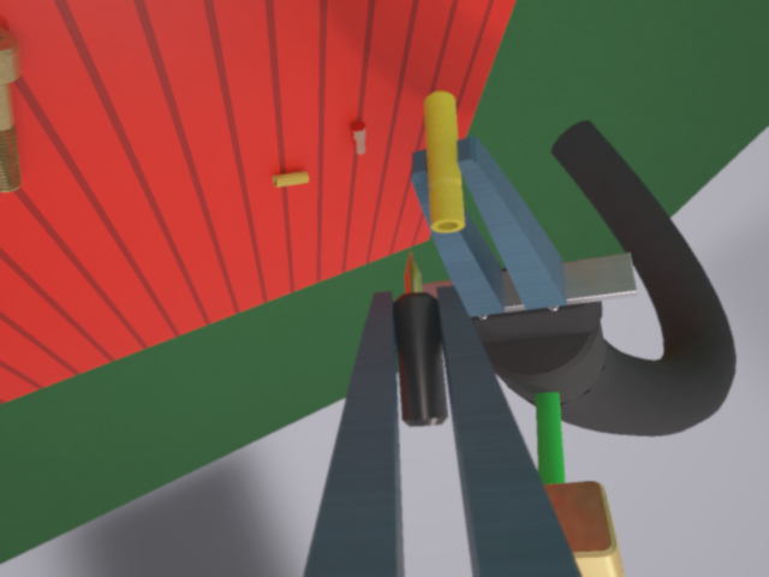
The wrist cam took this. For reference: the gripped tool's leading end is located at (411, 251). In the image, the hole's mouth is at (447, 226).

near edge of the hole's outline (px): (447, 222)
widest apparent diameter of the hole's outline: 21 px
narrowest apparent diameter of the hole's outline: 8 px
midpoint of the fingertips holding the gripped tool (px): (414, 298)
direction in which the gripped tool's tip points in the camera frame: [-0.07, -0.97, 0.24]
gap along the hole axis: 2 mm
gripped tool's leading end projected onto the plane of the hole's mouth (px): (410, 244)

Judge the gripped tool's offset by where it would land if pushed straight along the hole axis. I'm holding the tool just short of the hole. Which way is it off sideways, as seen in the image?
Left.

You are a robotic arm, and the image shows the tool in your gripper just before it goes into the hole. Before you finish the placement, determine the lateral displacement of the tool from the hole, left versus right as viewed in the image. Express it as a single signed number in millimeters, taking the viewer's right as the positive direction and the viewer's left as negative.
-12 mm

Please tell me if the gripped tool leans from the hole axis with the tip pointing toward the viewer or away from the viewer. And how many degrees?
toward, 2 degrees

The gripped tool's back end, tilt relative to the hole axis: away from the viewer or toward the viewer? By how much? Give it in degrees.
away, 2 degrees

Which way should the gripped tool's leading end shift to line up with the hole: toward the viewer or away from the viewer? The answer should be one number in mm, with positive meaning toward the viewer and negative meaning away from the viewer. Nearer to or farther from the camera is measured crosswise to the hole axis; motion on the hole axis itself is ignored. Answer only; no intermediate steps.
13

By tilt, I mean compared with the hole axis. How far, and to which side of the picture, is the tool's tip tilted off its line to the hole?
2° to the left

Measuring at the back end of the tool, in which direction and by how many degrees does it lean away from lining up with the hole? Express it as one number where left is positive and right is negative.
-2°

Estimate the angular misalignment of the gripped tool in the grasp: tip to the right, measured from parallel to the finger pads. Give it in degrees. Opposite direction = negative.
0
